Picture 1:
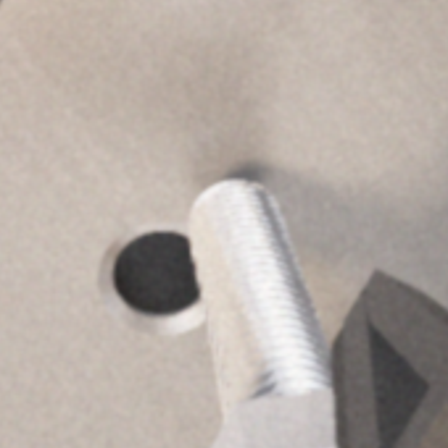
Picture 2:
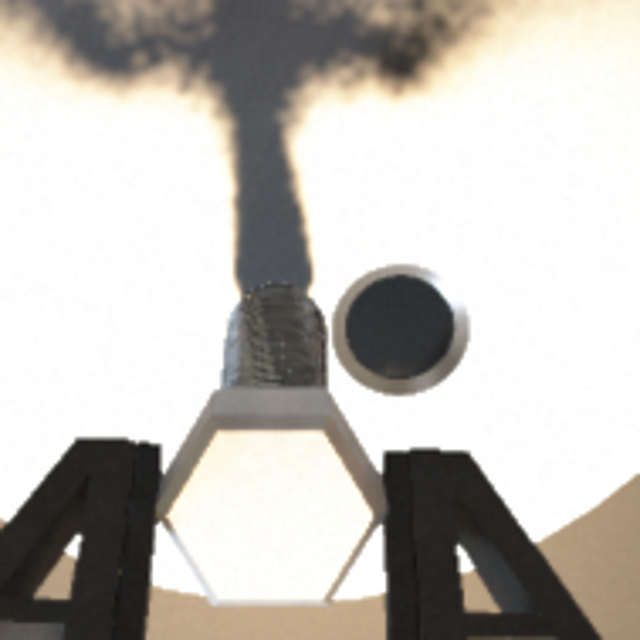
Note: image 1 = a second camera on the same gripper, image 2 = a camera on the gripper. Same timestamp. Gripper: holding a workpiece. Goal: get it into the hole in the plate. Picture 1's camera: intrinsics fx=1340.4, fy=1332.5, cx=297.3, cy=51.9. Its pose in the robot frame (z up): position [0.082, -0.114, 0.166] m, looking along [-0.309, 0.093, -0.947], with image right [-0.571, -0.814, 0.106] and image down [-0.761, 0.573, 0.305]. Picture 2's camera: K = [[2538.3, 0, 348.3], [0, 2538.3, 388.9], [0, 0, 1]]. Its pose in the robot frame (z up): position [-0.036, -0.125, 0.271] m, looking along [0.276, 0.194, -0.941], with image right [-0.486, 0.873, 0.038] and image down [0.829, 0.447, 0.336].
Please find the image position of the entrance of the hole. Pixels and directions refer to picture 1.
(162, 278)
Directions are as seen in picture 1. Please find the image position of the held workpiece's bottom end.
(234, 222)
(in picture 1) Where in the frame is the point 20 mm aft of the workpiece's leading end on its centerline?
(260, 316)
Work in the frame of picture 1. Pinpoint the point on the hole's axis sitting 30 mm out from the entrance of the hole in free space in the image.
(165, 434)
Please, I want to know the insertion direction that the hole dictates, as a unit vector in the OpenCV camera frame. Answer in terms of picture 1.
[-0.11, -0.30, 0.95]
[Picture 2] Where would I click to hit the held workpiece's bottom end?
(276, 330)
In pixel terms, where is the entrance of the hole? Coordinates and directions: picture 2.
(400, 330)
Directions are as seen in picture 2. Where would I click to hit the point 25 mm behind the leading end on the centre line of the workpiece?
(274, 407)
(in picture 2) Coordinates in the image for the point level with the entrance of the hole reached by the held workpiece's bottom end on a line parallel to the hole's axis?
(275, 306)
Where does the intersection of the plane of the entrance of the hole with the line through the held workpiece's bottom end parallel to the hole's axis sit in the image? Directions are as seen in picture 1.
(230, 193)
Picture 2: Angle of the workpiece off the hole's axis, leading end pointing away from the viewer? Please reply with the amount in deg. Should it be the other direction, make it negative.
3
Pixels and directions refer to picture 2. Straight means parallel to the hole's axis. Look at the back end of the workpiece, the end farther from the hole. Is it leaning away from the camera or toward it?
Toward it
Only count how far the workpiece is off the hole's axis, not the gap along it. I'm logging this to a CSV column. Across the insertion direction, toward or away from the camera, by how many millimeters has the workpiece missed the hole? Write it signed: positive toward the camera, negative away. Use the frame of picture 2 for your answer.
3.9
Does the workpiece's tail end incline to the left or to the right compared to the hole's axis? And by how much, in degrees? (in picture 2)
1 degree left
